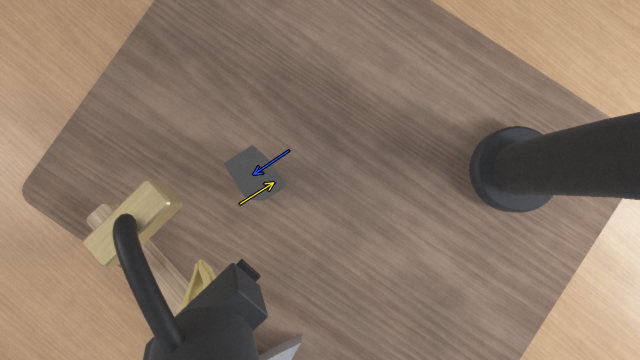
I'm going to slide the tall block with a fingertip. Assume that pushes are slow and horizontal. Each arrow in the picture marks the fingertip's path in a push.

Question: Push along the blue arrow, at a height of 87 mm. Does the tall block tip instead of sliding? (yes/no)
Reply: yes
